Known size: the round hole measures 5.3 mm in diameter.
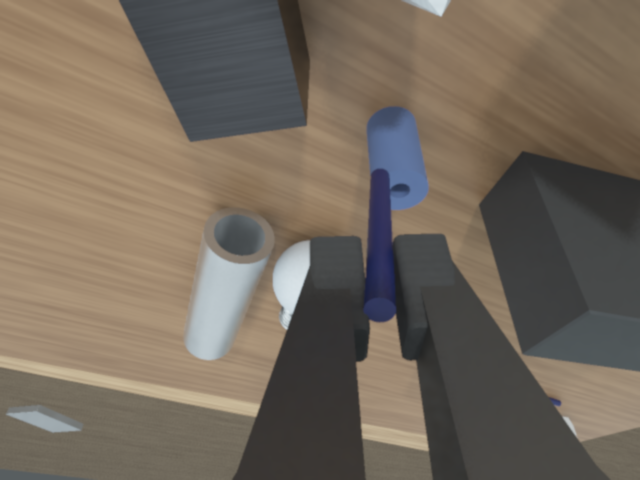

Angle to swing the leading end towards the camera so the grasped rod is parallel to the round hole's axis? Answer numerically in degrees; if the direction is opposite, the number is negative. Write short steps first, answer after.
If it were straight, the grasped rod would be seen about 43° from end-on
It's seen about 22° from end-on
Its tail end leans 43 - 22 = 21° towards the camera, so its leading end points away from the camera
So: +21
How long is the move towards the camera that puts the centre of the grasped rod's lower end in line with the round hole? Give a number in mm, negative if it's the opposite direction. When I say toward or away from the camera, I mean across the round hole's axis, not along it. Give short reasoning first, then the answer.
Leading end at (379, 177), round hole at (399, 190)
Gap along the axis ≈ 4.7 mm
Pushed straight in, it lands at (378, 163)
Its miss has a component of 29.8 px towards the camera
Scale that way ≈ 2.93 px/mm
Offset = 29.8 / 2.93 = 10.2 mm
So: -10.2
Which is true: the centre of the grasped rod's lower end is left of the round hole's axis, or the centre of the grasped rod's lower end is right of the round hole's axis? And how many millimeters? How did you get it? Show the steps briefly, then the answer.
Leading end at (379, 177), round hole at (399, 190)
Gap along the axis ≈ 4.7 mm
Pushed straight in, it lands at (378, 163)
Its miss has a component of 17.9 px left
Scale that way ≈ 4.08 px/mm
Offset = 17.9 / 4.08 = 4.4 mm
So: 4.4 mm left
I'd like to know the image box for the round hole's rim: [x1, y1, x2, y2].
[389, 183, 410, 198]
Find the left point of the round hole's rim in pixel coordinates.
(389, 192)
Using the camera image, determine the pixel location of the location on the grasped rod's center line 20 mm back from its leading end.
(379, 216)
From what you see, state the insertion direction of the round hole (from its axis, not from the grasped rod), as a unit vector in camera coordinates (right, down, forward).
[0.02, -0.79, 0.62]
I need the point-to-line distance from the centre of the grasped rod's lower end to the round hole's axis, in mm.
11.1
